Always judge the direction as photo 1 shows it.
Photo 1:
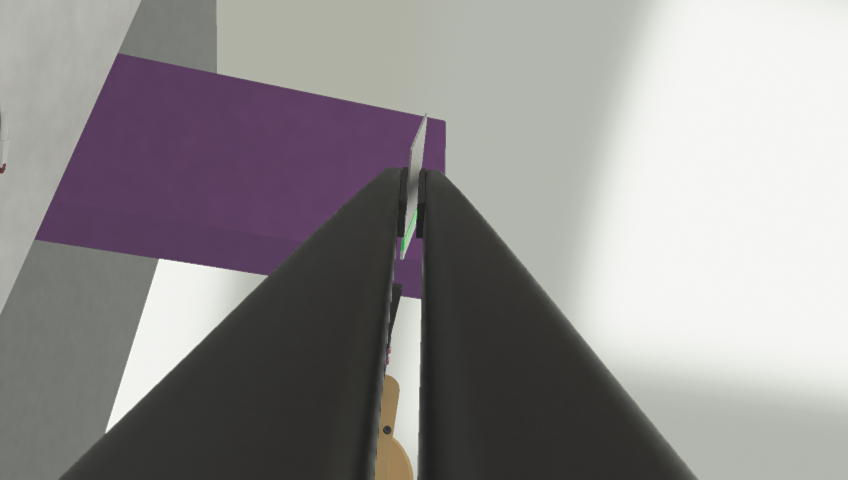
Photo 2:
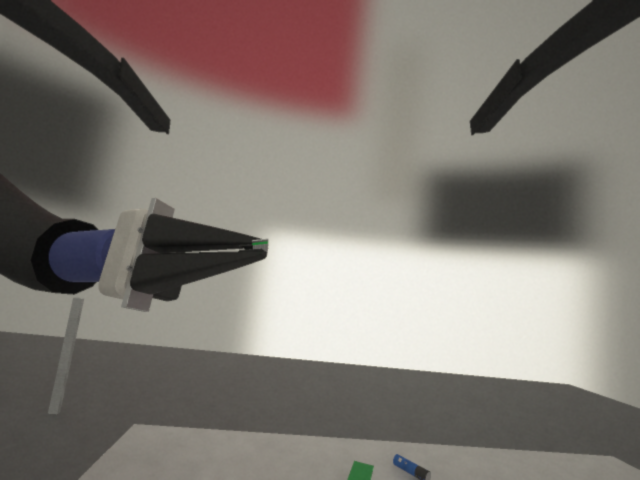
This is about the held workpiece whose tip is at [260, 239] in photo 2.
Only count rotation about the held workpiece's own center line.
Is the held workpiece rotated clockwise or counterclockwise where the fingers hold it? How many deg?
clockwise, 14.9°
